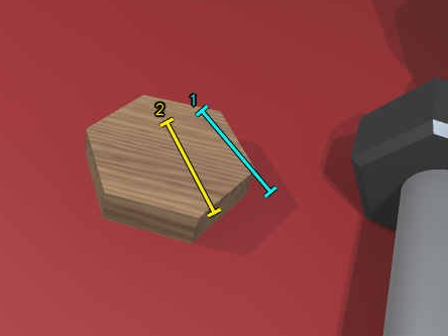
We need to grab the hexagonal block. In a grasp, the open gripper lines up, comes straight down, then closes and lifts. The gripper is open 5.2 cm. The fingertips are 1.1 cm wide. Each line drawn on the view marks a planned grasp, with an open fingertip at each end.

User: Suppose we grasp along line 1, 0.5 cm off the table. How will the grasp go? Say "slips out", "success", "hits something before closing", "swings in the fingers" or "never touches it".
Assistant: slips out
